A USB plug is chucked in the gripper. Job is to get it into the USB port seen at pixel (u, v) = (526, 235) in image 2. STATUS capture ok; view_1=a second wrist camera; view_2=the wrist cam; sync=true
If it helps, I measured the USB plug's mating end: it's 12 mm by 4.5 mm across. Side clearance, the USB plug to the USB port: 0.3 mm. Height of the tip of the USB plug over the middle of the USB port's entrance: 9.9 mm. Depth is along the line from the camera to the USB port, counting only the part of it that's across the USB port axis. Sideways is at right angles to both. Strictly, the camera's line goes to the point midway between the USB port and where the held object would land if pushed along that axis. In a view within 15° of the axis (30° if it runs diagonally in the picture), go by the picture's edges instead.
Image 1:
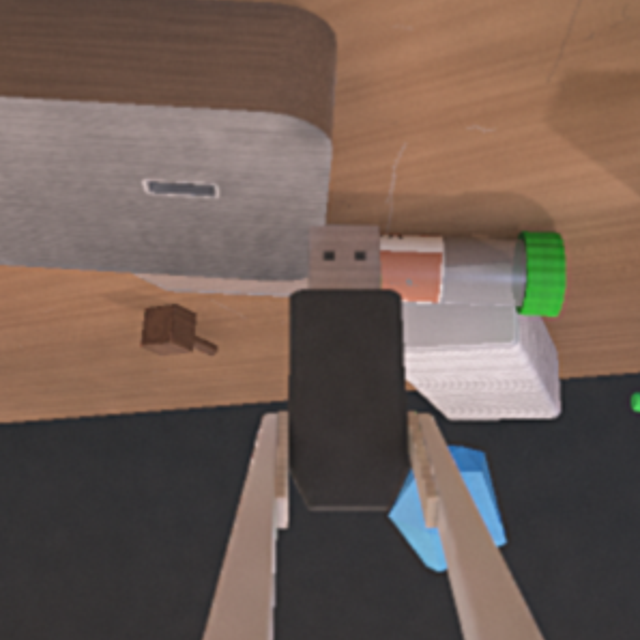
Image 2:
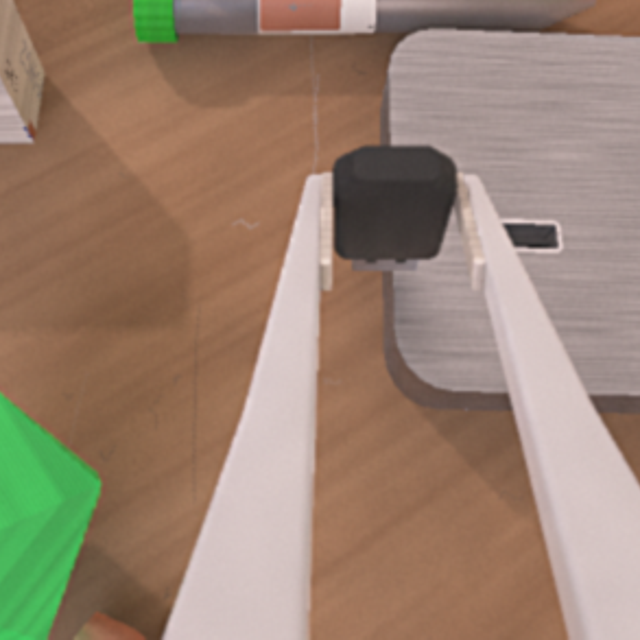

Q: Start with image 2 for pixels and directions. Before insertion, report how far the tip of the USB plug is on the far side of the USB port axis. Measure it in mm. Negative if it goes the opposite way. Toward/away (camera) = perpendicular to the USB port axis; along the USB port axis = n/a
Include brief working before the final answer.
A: Image 2: tip at [384, 258], USB port at [526, 235]
Image 1: tip at [343, 229], USB port at [181, 188]
Let g be the gap along the axis, d the offset away from image 2's camera, and s the offset to the right in image 2
s ≈ -21.5 mm
In image 2 it looks -19.3 mm out along the axis: 0.39 g + 0.91 d + 0.13 s = -19.3
In image 1 it looks 3.5 mm out along the axis: 0.91 g + 0.39 d - 0.16 s = 3.5
Solving: g = 9.6 mm, d = -22.3 mm
So: -22.3
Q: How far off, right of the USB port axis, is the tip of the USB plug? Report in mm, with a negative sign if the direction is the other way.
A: -21.5
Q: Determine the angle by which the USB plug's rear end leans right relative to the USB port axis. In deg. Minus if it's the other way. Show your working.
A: Tip at [384, 258]
30 mm back along its center line: [391, 201]
If it were straight, that would be at [403, 202]
The difference has a component of 10.0 px left
At about 6.37 px/mm, that's 10.0 / 6.37 = 1.6 mm
Its rear end leans asin(1.6 / 30) = 3° that way, so its tip points right
So: -3
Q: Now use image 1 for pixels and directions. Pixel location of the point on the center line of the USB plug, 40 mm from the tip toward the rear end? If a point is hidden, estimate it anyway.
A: [348, 467]
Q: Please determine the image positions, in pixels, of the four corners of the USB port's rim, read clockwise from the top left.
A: [145, 180], [214, 184], [216, 196], [148, 192]
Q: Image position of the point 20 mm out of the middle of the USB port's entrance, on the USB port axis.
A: [169, 291]
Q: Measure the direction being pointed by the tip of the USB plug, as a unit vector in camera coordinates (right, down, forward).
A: [0.00, -0.92, 0.39]
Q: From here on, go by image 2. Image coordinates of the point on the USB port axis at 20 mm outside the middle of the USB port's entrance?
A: [551, 200]
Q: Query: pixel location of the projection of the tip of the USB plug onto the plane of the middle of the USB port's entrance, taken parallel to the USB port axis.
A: [378, 274]
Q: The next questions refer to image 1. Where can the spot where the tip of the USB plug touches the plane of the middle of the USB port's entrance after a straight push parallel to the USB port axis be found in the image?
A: [345, 177]
